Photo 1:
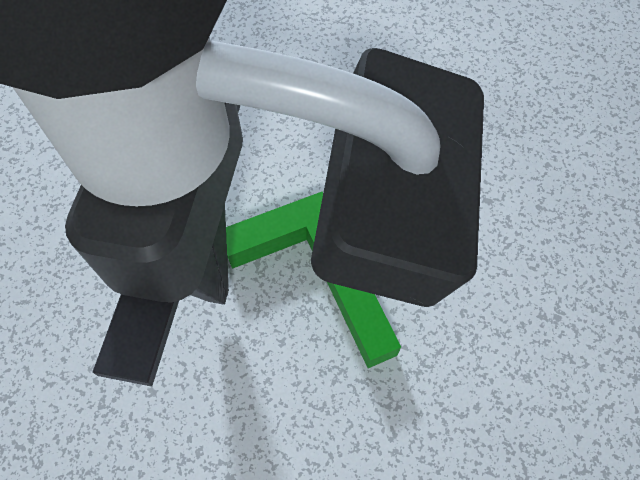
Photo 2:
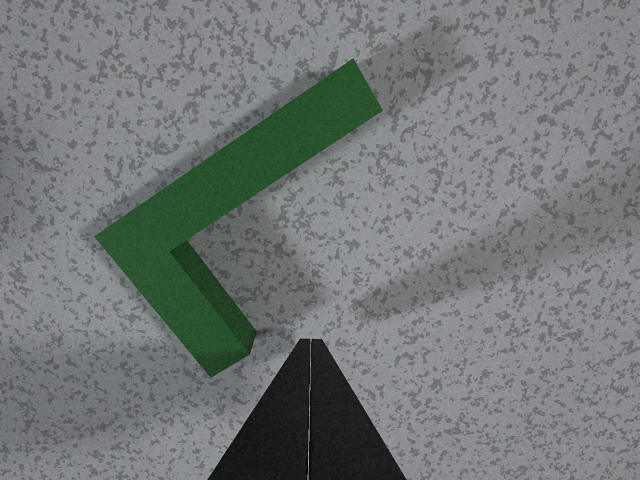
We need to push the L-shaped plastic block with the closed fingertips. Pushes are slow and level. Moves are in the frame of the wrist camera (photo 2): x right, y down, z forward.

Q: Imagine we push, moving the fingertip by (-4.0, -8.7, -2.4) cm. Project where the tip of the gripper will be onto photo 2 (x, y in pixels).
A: (172, 77)

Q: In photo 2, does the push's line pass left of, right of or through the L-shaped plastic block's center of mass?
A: Right of it

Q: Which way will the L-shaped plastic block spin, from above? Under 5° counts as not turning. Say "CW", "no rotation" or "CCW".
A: CCW

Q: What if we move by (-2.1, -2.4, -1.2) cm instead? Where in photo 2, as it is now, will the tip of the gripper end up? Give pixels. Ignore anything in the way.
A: (245, 286)

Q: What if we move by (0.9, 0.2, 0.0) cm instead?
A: (336, 354)
